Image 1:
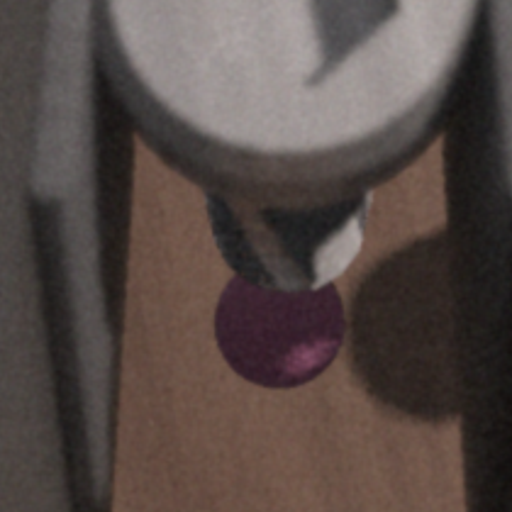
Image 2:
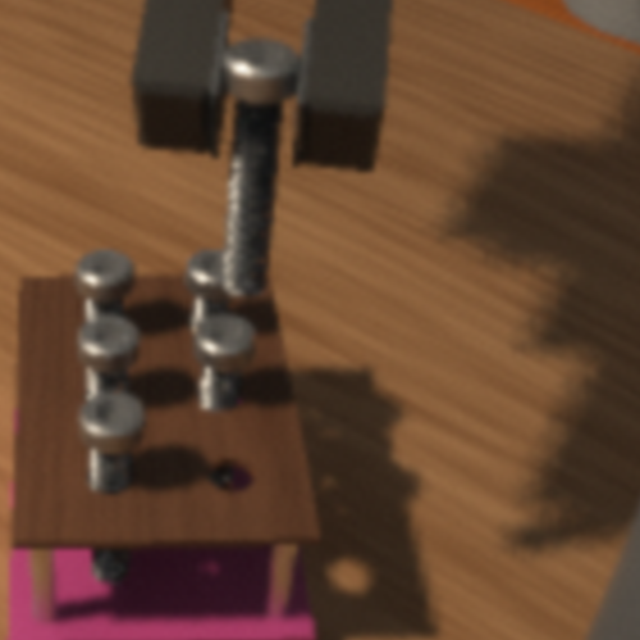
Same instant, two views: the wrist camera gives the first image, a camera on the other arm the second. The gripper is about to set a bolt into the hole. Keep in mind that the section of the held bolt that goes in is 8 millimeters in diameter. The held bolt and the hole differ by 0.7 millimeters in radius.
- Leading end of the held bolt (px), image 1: (288, 215)
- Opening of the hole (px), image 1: (279, 321)
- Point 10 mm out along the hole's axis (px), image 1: (278, 304)
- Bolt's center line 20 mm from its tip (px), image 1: (288, 137)
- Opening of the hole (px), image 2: (231, 475)
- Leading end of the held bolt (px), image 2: (244, 284)
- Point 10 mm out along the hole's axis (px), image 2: (235, 437)
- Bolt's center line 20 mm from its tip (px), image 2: (252, 188)
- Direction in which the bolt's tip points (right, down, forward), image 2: [0.01, 0.73, 0.69]
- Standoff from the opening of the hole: 46.4 mm
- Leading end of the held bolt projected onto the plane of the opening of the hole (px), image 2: (228, 474)
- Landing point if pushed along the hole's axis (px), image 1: (288, 321)
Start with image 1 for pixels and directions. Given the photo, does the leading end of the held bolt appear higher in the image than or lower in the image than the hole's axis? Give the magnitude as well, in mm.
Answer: 0.0 mm
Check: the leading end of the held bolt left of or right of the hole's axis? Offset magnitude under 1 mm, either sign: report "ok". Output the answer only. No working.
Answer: ok
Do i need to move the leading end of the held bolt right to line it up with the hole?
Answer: No
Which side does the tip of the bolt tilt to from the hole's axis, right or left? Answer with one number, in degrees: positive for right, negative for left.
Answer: 0
